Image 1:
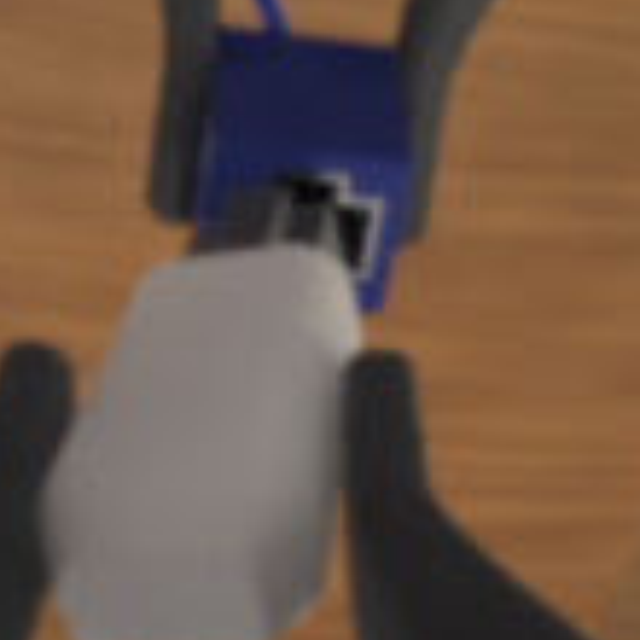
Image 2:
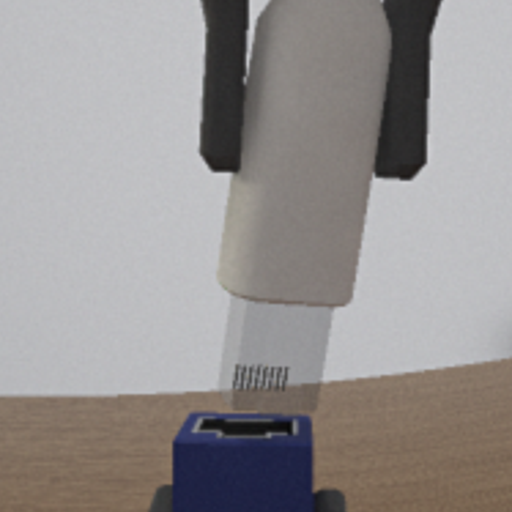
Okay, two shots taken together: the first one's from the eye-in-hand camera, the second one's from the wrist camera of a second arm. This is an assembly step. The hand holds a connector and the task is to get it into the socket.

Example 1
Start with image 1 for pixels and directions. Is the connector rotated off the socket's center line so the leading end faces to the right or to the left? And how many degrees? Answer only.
Right, 7°

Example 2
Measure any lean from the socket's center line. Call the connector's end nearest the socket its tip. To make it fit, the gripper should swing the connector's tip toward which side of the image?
Left

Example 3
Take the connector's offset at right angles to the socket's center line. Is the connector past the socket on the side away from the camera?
No

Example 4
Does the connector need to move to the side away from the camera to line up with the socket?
Yes

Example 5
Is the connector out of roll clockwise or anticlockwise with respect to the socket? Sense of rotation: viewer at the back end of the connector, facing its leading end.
Anticlockwise

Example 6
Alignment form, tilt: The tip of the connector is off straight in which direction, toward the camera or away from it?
The tip is off straight by 9° away from the camera.

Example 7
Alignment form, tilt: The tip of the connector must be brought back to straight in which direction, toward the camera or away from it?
The tip must be brought back 9° toward the camera.

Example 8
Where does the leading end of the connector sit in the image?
[271, 245]

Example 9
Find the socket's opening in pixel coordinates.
[299, 232]

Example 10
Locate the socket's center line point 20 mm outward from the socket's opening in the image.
[306, 364]

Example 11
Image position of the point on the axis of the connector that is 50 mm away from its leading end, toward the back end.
[174, 564]

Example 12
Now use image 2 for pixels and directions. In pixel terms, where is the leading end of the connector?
[266, 402]

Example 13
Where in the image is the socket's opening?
[246, 426]

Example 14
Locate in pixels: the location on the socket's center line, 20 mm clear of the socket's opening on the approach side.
[246, 278]

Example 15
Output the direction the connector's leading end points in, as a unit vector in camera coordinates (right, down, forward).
[-0.15, 0.98, -0.09]

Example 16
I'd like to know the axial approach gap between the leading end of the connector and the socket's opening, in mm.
3.5 mm

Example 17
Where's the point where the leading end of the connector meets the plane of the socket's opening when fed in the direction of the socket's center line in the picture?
[266, 427]

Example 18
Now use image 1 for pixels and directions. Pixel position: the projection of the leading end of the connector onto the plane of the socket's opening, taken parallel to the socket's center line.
[270, 224]

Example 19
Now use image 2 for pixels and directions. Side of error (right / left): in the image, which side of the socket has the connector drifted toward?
Right

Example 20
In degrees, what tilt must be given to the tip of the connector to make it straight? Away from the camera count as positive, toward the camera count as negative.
-8°

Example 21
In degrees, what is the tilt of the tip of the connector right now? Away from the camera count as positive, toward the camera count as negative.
+8°
